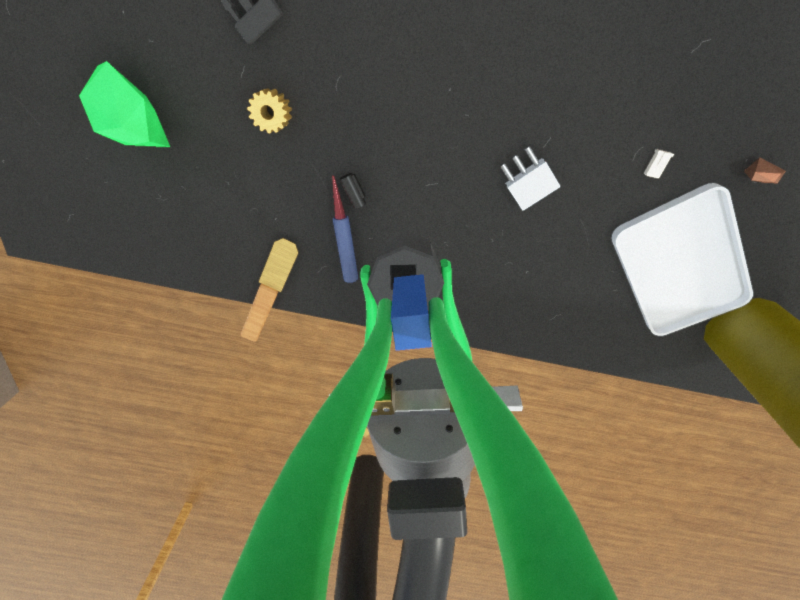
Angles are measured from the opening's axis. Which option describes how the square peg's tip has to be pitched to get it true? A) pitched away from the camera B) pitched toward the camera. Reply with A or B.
A

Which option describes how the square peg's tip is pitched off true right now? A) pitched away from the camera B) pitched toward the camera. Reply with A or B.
B

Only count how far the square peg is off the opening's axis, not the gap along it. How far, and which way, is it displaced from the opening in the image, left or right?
3 mm right

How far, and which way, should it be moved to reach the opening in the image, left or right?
3 mm left

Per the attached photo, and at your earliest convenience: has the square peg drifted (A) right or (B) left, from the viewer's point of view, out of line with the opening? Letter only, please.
A

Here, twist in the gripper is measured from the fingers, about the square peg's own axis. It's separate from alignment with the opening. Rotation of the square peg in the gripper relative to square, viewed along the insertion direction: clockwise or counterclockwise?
Counterclockwise

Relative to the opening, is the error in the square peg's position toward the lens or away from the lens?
Toward the lens

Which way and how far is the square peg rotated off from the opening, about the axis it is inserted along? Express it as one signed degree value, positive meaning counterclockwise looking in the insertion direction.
+5°

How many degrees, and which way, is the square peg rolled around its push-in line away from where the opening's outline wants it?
5° counterclockwise.
